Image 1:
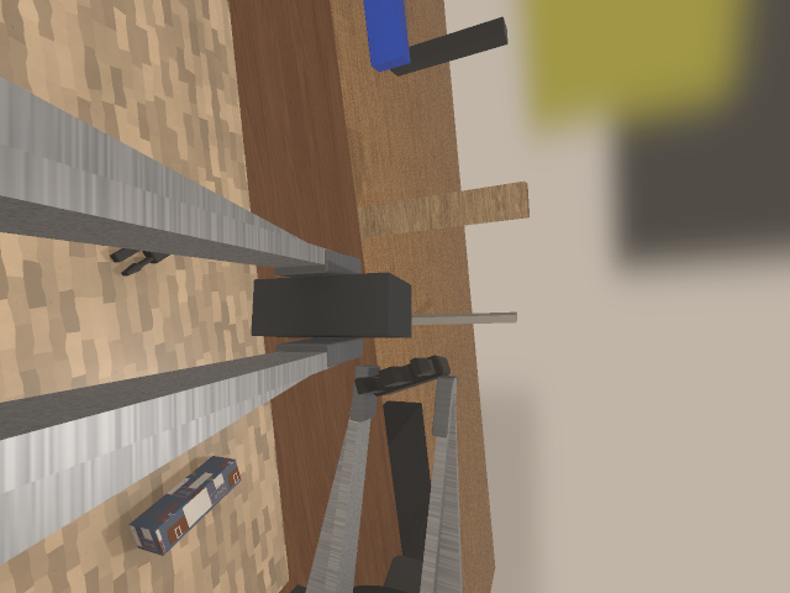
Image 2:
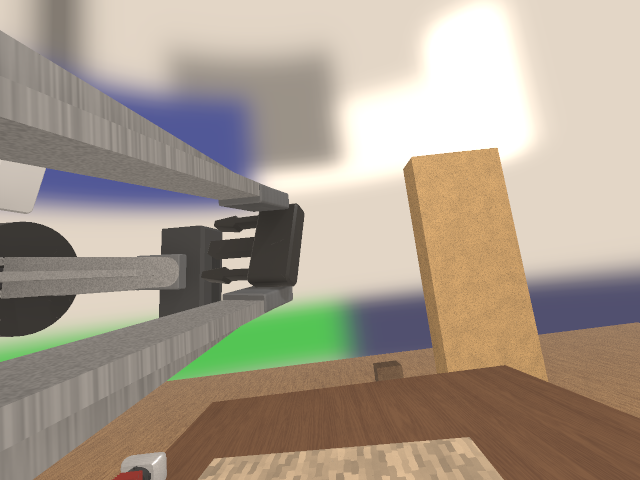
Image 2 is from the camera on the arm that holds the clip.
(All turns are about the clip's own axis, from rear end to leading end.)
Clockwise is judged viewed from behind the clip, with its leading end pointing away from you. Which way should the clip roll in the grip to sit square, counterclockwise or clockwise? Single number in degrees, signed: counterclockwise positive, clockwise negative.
25
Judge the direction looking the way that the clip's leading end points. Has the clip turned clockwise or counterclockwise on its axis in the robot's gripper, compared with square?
Clockwise
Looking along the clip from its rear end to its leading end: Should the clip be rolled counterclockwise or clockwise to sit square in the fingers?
Counterclockwise
